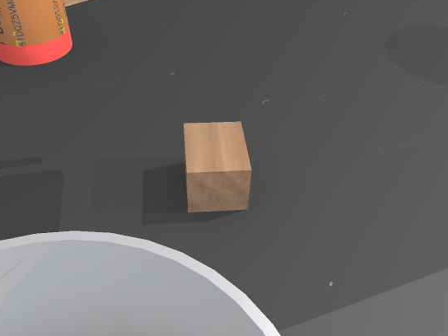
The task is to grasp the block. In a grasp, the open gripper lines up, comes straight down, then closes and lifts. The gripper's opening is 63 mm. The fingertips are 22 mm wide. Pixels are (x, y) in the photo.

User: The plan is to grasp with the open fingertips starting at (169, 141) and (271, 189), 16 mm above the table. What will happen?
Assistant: It's held firmly, and lifts cleanly.
